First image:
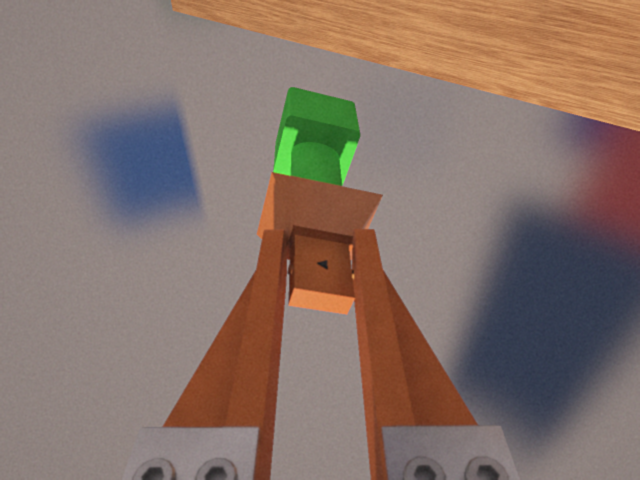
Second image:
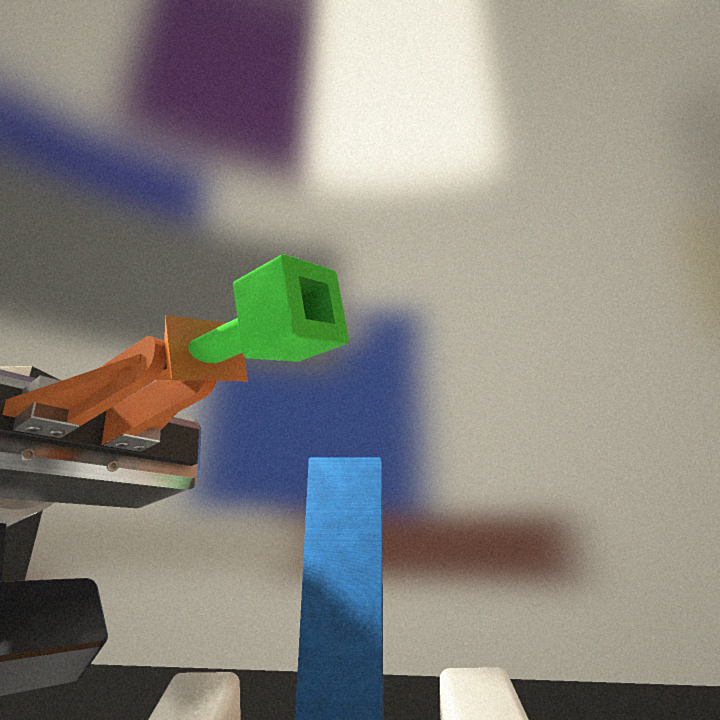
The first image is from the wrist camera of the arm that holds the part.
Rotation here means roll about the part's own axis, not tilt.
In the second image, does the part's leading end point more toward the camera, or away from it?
toward
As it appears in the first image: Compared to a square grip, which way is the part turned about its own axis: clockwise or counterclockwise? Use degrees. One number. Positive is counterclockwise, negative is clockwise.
-15.3
